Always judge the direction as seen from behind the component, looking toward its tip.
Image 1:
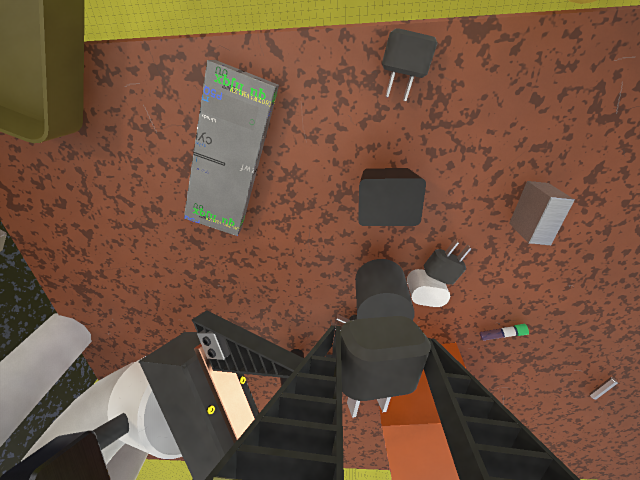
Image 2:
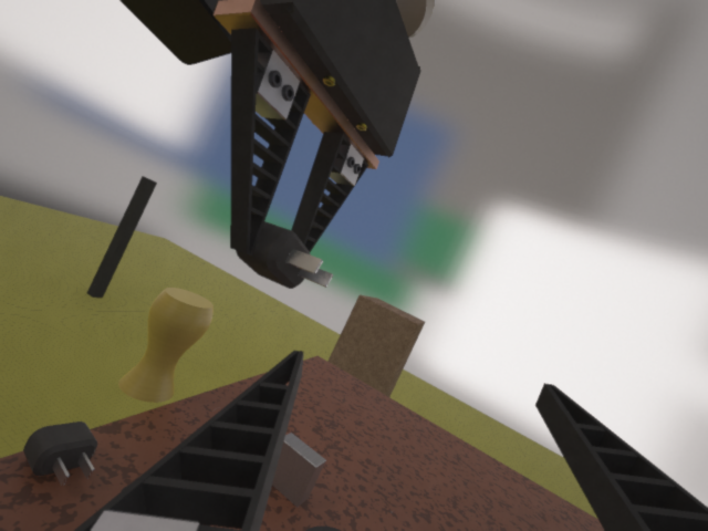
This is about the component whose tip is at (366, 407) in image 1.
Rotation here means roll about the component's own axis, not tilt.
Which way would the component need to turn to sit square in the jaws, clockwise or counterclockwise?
Clockwise
